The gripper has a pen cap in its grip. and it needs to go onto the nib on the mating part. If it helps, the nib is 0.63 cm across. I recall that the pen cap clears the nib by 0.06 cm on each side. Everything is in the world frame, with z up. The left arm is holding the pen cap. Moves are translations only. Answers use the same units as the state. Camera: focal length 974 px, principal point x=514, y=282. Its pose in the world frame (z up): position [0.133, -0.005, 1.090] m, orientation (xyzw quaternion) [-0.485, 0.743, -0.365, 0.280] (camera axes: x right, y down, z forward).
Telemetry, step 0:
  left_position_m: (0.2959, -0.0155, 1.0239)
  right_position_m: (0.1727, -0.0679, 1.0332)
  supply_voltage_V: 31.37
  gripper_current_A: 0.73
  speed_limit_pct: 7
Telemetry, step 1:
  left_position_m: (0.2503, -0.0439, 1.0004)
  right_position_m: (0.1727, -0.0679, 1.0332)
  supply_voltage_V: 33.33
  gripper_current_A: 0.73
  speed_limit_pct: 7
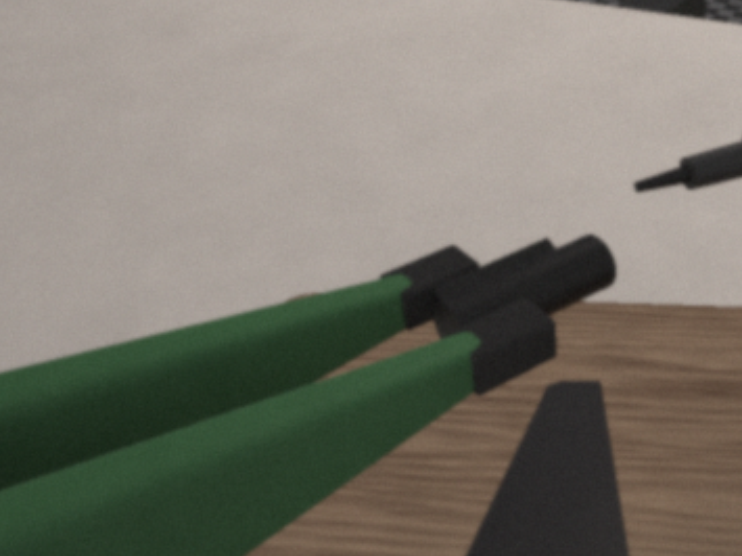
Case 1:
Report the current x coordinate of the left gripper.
0.2503

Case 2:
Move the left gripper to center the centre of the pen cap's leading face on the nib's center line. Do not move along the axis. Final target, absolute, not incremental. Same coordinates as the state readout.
(0.2536, -0.0439, 1.0102)
